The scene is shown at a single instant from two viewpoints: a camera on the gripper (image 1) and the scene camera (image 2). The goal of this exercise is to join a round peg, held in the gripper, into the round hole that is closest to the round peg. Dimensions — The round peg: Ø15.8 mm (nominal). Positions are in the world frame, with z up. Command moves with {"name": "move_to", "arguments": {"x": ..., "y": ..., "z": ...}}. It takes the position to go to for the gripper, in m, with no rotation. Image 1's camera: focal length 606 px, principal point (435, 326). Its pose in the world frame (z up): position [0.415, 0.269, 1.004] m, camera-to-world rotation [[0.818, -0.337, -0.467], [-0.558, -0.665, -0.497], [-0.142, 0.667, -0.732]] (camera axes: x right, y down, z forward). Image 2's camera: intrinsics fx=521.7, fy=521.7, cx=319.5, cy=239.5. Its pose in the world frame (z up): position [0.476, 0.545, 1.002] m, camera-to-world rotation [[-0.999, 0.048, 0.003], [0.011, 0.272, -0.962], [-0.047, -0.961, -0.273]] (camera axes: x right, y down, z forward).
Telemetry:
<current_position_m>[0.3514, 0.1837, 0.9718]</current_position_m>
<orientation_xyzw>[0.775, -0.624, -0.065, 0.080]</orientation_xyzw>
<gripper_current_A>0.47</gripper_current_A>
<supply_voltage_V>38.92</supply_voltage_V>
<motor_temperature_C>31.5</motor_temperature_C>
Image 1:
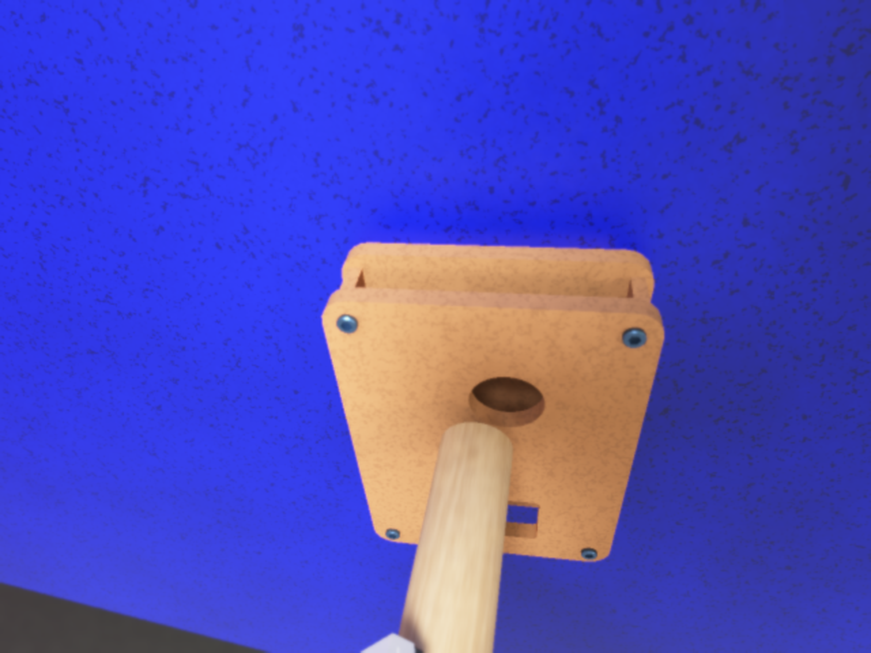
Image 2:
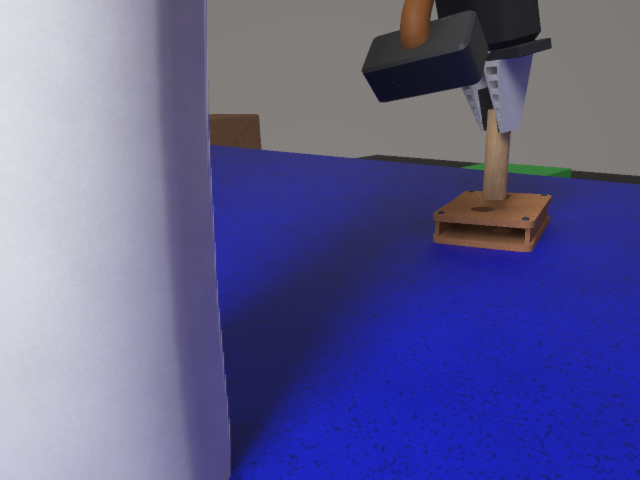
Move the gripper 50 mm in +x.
{"name": "move_to", "arguments": {"x": 0.4014, "y": 0.1837, "z": 0.9718}}
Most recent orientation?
[0.775, -0.624, -0.065, 0.080]
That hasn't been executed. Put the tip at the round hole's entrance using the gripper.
{"name": "move_to", "arguments": {"x": 0.3596, "y": 0.1860, "z": 0.9641}}
